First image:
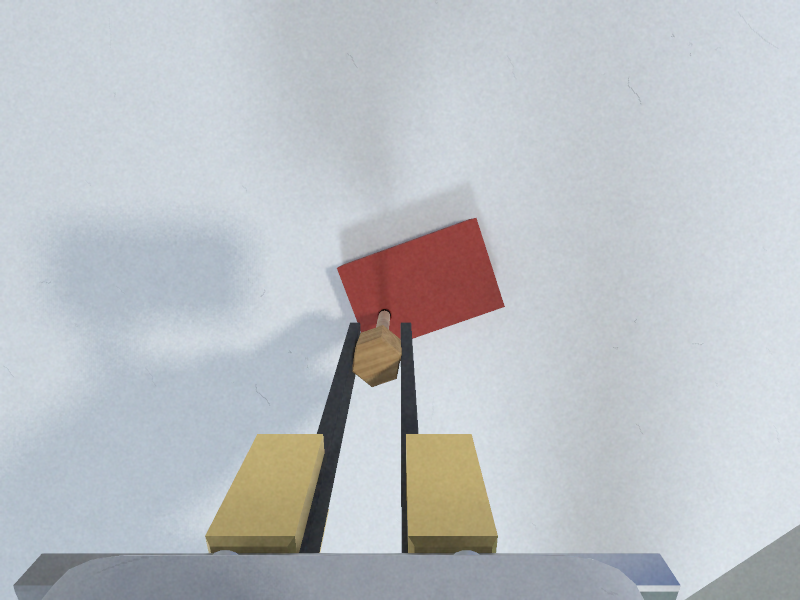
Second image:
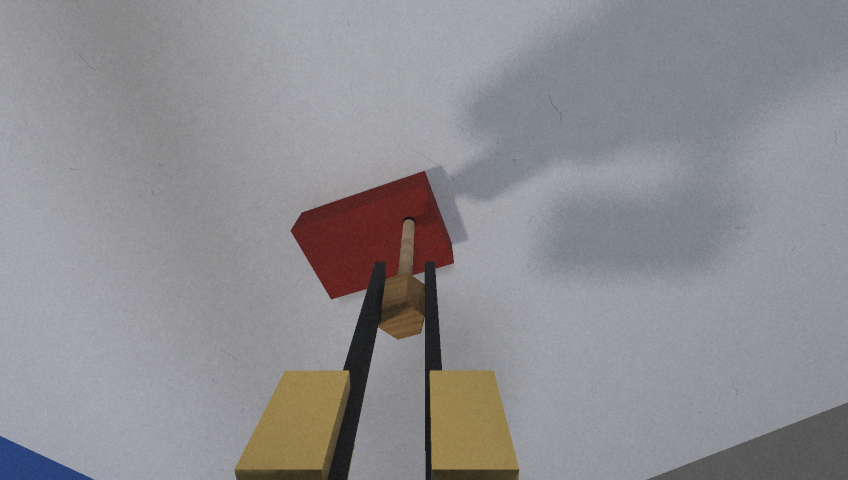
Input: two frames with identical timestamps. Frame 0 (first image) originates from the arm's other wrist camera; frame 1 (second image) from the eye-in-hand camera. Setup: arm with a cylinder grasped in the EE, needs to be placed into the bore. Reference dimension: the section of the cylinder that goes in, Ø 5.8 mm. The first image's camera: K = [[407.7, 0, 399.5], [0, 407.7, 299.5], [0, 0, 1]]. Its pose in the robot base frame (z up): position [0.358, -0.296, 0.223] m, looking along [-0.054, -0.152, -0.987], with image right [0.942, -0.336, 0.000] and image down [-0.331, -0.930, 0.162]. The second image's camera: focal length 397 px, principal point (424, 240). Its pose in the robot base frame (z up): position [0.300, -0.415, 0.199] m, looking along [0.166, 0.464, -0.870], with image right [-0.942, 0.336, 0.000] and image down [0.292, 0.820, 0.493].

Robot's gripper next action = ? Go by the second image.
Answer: It's lined up and straight, so guide it straight in.
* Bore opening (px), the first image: (384, 315)
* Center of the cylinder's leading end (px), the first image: (384, 316)
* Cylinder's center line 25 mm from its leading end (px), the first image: (382, 327)
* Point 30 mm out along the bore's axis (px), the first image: (382, 329)
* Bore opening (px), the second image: (409, 223)
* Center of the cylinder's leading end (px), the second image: (409, 224)
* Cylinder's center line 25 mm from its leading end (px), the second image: (407, 249)
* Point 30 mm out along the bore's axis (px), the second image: (406, 254)
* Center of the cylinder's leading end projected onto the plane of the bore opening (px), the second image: (409, 222)
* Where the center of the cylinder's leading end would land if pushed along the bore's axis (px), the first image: (384, 315)

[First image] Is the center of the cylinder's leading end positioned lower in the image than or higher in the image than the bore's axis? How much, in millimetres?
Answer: Lower, 0.2 mm

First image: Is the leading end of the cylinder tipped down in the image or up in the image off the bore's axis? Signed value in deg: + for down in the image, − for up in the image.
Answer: -0.4
